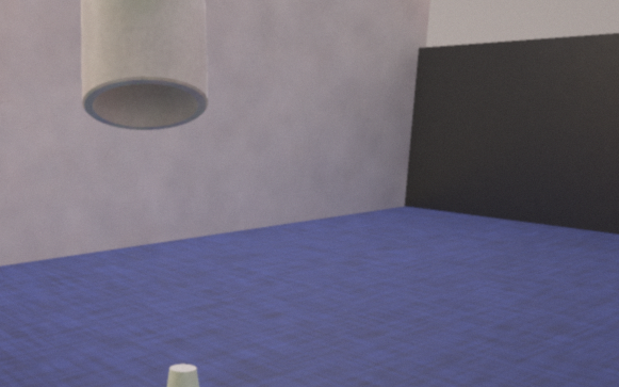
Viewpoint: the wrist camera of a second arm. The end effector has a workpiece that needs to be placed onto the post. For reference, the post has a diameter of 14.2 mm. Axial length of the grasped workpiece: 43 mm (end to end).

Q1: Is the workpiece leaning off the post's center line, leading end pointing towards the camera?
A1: yes
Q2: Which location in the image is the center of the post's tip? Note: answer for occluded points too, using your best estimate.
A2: (183,368)
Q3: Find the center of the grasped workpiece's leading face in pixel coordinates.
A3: (145,107)
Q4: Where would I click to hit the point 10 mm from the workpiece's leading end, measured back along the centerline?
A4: (144,41)
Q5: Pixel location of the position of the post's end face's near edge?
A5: (183,371)
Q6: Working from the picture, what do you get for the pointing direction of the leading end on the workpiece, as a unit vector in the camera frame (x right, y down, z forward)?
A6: [0.03, 0.99, -0.11]
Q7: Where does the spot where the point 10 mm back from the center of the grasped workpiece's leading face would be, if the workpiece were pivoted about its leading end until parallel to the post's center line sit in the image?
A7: (144,34)
